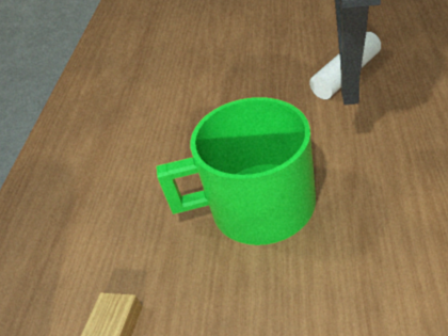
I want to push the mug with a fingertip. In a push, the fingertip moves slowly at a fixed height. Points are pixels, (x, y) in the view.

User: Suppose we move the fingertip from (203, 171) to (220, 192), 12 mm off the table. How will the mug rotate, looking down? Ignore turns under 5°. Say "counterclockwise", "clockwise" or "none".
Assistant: counterclockwise
